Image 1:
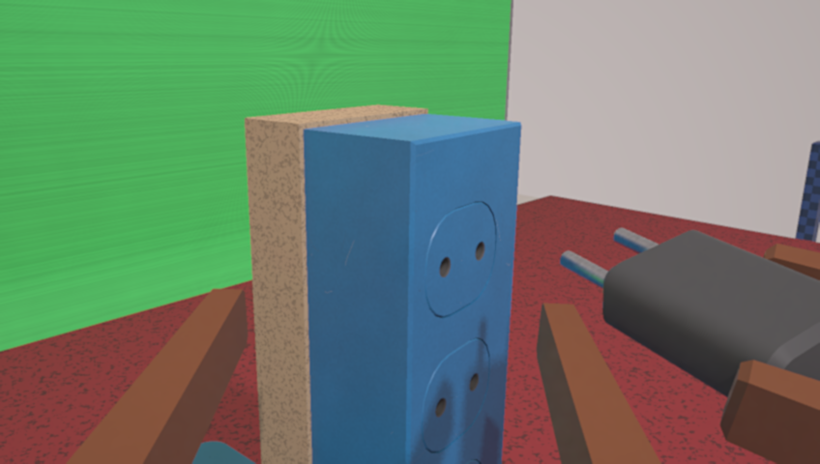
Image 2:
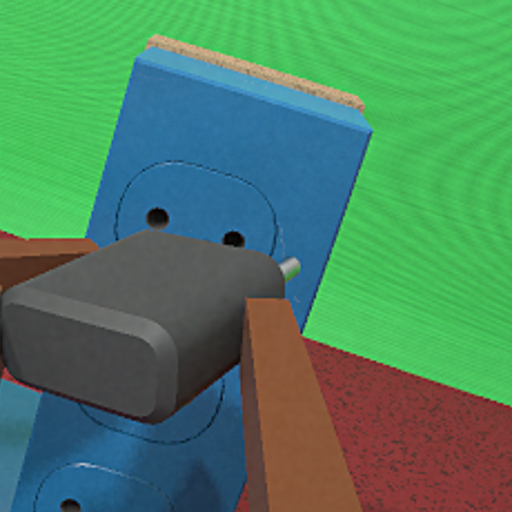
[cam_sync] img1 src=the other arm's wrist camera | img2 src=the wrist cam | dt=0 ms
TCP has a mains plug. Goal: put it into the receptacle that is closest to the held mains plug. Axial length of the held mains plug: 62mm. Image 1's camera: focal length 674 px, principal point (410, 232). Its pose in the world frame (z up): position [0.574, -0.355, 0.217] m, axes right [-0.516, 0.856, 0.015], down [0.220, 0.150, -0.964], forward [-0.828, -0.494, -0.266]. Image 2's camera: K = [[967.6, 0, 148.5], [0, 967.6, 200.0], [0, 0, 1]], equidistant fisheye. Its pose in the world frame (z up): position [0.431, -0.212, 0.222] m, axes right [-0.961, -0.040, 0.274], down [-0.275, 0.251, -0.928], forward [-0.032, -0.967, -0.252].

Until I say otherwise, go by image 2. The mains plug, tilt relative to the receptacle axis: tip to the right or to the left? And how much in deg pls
Right, 24.4 deg
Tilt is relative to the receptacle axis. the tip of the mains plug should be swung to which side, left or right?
left
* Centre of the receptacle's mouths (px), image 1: (463, 258)
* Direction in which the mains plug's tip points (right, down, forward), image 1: [-0.51, -0.35, 0.79]
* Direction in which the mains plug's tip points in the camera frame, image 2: [0.51, -0.20, 0.83]
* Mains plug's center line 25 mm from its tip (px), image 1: (668, 284)
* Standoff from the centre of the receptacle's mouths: 32.5 mm
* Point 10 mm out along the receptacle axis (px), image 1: (494, 265)
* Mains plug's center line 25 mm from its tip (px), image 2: (190, 291)
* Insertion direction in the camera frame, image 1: [-0.81, -0.17, 0.56]
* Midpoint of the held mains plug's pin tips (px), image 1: (592, 246)
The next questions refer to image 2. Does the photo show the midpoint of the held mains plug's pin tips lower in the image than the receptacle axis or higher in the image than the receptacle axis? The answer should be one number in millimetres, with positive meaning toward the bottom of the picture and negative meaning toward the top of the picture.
-3.6
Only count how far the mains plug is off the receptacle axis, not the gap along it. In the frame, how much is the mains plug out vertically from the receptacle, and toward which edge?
3.6 mm, toward the top edge
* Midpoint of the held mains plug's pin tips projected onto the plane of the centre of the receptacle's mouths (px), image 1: (484, 226)
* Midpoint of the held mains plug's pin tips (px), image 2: (249, 256)
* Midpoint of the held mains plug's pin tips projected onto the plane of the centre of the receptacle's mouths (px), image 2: (250, 217)
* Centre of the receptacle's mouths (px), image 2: (195, 230)
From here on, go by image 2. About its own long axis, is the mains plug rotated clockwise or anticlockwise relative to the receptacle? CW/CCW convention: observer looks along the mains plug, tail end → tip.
Anticlockwise
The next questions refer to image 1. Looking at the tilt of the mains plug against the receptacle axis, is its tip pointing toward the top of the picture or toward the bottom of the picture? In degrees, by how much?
Up, 13.7 deg
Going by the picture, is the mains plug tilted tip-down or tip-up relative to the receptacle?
tip-up
